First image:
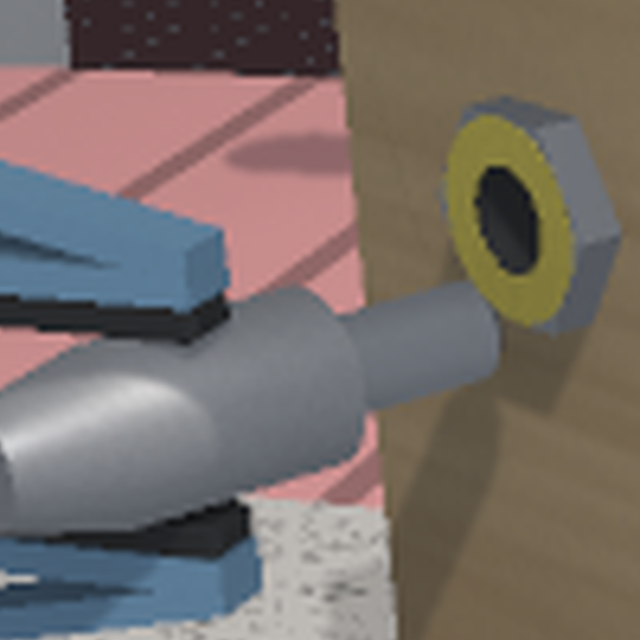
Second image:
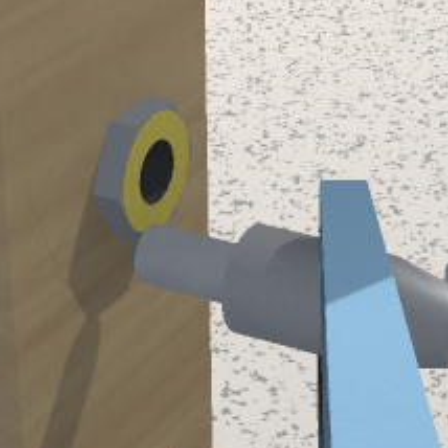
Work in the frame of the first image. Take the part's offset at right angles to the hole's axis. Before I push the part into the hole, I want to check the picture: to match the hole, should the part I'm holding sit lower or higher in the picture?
higher
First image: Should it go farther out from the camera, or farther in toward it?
Farther in toward the camera, 5.3 mm.
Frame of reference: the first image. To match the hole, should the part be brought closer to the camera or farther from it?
Closer
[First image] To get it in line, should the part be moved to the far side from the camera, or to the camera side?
To the camera side, 5.3 mm.
